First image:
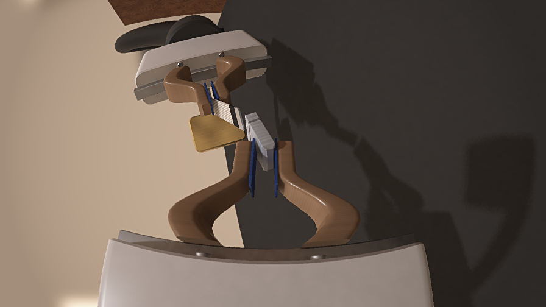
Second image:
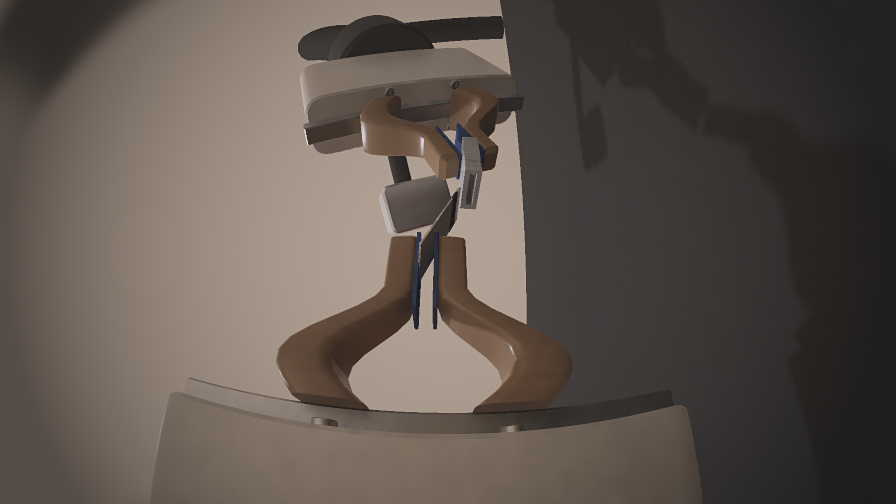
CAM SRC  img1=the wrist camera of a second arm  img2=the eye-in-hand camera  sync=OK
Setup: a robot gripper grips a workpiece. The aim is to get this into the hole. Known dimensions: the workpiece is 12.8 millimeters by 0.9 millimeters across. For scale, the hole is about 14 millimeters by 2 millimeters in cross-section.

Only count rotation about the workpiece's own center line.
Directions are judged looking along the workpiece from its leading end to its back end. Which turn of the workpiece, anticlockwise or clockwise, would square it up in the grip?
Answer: Clockwise
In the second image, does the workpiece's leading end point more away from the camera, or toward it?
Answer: Away
